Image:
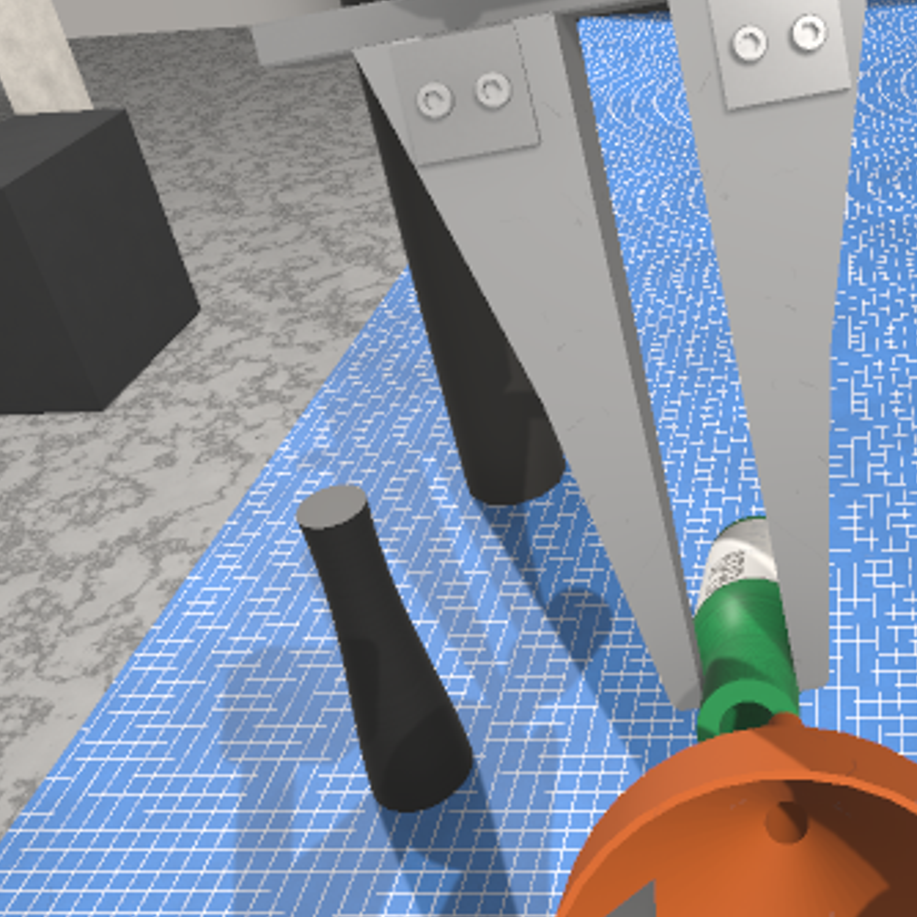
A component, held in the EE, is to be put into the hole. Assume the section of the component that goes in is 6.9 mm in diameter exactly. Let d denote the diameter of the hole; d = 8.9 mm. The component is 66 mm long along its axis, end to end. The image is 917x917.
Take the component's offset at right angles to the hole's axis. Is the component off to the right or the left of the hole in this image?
The right
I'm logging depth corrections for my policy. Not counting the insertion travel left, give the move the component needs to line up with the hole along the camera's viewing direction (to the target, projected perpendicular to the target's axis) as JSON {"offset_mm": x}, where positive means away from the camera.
{"offset_mm": 1.1}
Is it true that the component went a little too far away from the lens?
No
